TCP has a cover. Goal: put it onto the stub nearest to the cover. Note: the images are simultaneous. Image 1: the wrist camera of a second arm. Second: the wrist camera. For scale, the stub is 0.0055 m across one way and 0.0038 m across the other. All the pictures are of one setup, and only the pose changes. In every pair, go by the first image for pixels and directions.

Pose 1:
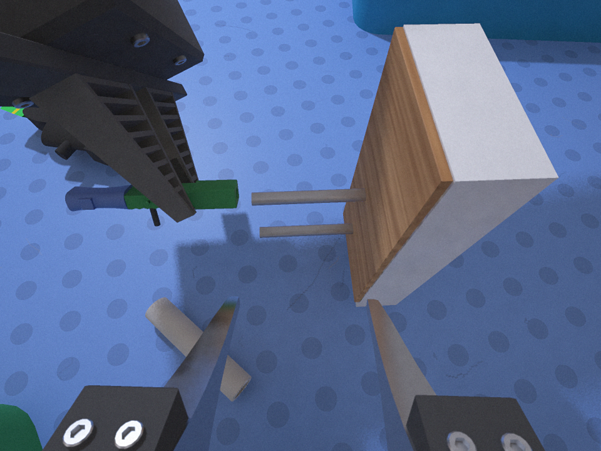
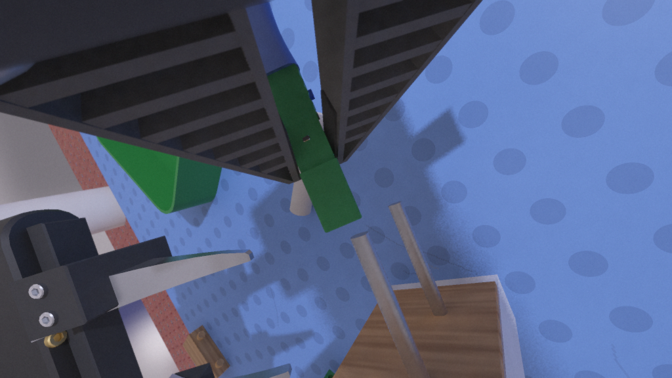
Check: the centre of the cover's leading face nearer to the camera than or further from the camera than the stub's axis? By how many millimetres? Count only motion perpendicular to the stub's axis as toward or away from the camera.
3.6 mm nearer
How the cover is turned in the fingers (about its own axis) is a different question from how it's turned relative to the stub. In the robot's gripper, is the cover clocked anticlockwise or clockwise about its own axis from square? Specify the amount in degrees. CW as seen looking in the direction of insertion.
12.5° clockwise
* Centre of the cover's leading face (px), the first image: (237, 193)
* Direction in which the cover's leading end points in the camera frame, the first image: [1.00, -0.04, 0.05]

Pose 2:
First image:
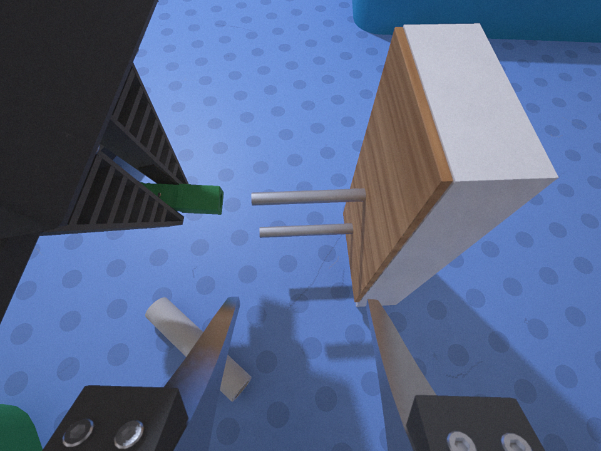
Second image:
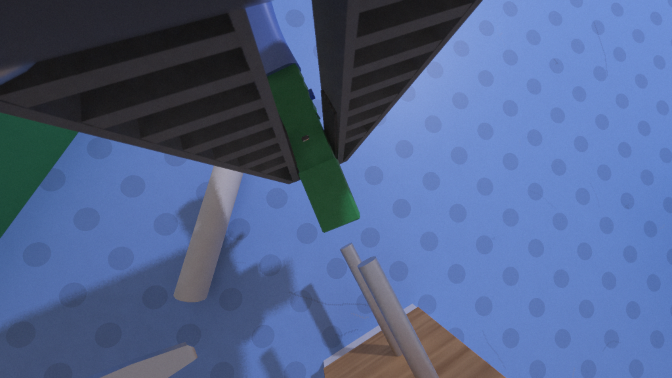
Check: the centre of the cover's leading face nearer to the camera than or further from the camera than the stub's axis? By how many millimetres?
1.7 mm nearer
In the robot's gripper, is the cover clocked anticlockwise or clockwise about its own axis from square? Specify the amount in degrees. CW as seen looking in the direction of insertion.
15.3° clockwise
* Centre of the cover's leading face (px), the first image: (221, 200)
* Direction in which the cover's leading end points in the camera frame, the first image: [1.00, 0.05, 0.04]
